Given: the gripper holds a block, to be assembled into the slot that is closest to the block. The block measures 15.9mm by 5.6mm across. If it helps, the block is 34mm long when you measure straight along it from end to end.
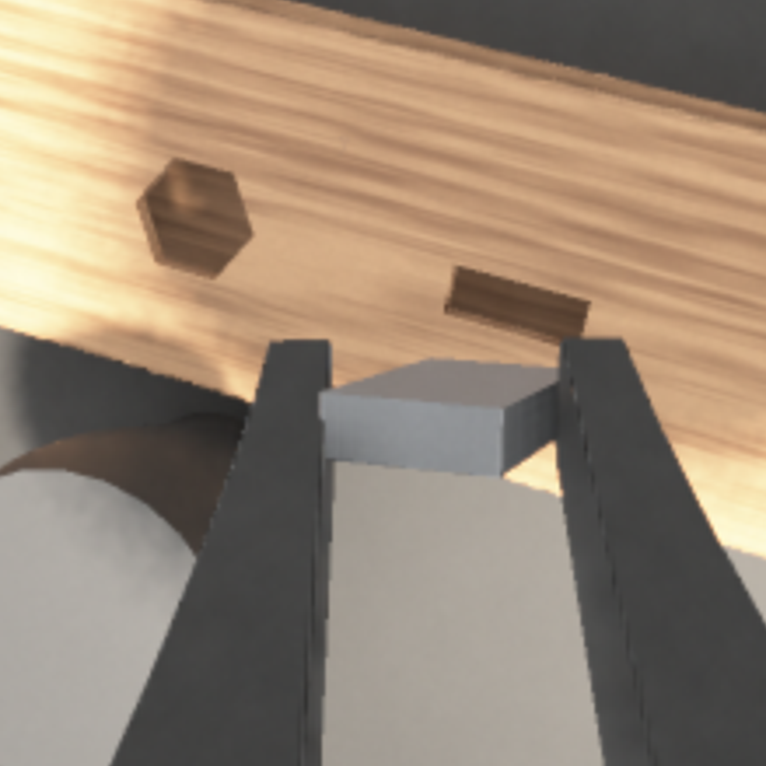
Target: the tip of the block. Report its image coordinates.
(504, 390)
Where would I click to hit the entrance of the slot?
(515, 307)
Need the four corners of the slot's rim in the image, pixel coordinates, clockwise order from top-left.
(453, 264), (590, 301), (578, 352), (442, 314)
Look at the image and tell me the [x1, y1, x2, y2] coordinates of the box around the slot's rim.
[442, 264, 590, 352]
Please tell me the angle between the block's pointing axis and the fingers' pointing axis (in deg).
33 degrees
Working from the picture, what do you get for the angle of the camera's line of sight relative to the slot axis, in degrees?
18 degrees
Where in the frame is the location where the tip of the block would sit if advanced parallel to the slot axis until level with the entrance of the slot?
(539, 330)
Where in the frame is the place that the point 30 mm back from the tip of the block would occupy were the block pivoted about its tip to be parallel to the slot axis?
(439, 499)
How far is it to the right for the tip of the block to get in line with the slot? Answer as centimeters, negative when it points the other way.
-0.29
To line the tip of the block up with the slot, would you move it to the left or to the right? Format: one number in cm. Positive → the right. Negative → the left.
-0.29
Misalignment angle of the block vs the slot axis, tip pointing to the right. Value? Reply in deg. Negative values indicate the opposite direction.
3
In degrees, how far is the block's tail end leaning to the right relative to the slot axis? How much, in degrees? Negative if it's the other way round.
-3
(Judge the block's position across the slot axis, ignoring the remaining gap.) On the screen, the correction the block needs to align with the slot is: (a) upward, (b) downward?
(a) upward
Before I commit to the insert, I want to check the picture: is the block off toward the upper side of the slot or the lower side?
It's off toward the lower side in the picture.
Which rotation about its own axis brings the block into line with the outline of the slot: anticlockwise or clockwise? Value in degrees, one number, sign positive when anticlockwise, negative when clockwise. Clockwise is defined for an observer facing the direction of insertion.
-13
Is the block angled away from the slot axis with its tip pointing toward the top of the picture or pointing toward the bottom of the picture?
down
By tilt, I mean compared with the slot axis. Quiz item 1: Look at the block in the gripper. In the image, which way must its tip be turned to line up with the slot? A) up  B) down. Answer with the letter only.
A
